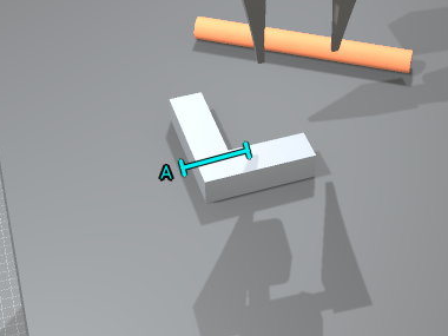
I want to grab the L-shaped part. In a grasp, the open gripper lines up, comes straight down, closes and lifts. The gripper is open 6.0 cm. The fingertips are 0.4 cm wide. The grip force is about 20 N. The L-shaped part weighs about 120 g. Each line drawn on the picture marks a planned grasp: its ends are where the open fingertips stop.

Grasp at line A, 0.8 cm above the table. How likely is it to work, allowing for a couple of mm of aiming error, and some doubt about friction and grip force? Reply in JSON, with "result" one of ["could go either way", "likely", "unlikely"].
{"result": "likely"}
